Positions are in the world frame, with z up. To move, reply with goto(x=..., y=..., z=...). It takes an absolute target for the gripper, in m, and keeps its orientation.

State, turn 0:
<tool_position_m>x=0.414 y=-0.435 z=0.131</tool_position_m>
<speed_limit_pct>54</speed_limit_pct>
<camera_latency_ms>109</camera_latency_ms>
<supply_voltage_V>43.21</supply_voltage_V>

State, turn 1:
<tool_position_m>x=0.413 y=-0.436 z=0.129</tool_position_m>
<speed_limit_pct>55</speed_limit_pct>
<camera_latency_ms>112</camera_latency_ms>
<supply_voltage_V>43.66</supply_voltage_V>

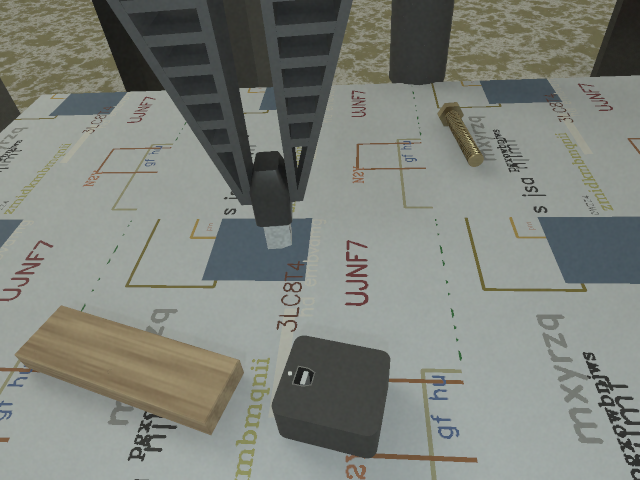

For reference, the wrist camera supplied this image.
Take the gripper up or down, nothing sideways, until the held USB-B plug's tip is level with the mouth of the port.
goto(x=0.413, y=-0.436, z=0.041)
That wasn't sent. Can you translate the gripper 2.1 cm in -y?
goto(x=0.413, y=-0.457, z=0.129)
